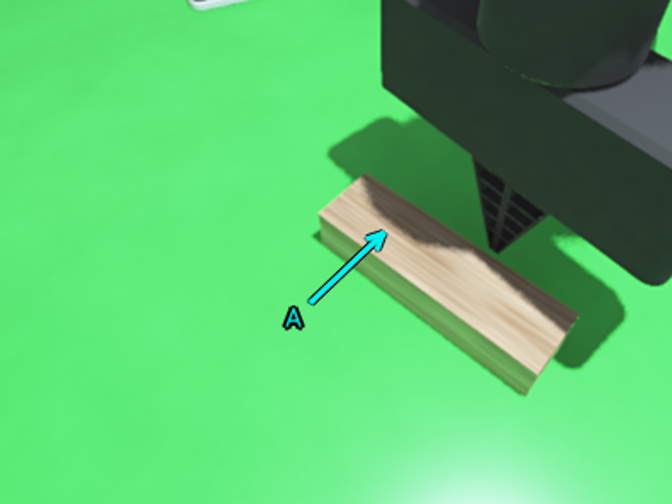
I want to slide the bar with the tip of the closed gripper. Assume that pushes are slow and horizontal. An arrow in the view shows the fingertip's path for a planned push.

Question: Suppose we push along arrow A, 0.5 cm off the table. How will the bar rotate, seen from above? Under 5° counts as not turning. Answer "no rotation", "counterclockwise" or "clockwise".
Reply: clockwise
